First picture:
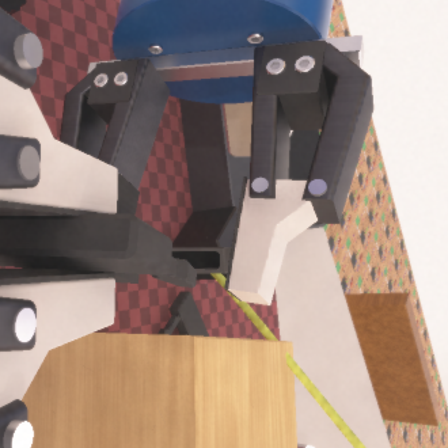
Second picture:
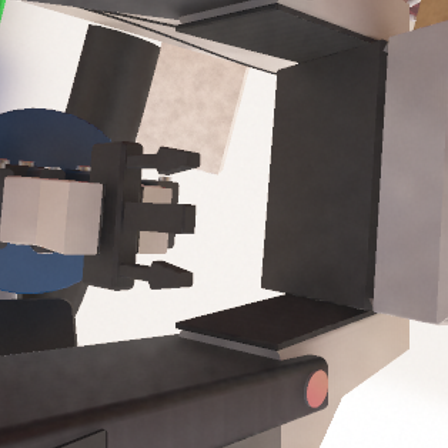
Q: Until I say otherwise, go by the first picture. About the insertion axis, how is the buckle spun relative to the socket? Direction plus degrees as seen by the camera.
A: CW 2°
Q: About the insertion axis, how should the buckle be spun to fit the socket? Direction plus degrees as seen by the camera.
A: CCW 2°
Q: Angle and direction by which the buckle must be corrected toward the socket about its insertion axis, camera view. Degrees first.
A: 2° counterclockwise
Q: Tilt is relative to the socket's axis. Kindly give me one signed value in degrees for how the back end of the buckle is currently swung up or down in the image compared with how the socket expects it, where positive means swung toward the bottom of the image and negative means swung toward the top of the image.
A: -11°
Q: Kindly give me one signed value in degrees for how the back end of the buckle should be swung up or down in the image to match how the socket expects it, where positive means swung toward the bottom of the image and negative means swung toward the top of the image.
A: +11°
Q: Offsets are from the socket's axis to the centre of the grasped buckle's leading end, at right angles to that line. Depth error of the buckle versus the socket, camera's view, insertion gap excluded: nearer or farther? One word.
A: nearer
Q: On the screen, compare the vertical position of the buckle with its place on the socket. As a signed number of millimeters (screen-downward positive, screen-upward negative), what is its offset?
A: +3.5 mm
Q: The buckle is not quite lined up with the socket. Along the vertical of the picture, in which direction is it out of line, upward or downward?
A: Downward
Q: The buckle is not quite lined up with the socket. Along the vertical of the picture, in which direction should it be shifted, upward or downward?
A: Upward
